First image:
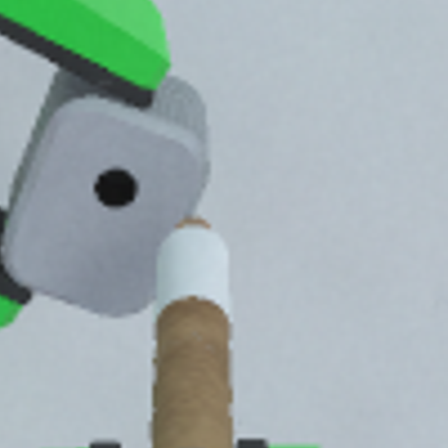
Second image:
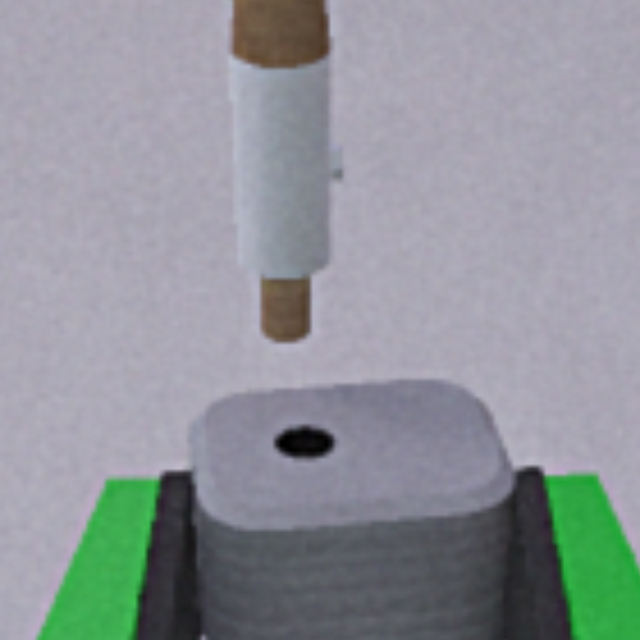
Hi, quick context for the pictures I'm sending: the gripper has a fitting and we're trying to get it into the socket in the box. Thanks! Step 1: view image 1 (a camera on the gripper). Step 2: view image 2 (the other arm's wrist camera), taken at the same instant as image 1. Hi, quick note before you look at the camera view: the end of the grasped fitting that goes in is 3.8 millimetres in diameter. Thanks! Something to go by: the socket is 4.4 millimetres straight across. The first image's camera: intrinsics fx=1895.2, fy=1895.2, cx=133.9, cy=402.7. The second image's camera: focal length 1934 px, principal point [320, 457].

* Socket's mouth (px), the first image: [116, 188]
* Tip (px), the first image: [193, 233]
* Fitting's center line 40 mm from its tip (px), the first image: [192, 421]
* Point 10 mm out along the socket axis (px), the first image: [114, 227]
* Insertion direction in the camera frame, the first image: [0.01, -0.49, 0.87]
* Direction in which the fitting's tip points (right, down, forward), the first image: [0.03, -0.47, 0.88]
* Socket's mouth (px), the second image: [304, 442]
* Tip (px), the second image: [286, 330]
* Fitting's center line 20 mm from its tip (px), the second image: [281, 85]
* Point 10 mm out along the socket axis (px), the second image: [303, 324]
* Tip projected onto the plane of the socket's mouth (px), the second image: [287, 382]
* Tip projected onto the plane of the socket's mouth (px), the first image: [192, 214]

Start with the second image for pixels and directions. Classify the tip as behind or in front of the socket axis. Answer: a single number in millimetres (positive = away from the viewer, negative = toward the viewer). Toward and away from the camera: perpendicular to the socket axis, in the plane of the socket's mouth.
8.4

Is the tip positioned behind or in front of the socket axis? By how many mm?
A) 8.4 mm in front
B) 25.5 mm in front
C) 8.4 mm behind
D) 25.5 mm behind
C

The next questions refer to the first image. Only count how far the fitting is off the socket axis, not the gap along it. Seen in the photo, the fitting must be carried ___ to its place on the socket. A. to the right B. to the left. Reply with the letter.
B

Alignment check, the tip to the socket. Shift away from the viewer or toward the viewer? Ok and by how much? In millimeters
Toward, 2.9 mm

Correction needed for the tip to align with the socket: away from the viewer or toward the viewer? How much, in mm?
Toward, 2.9 mm
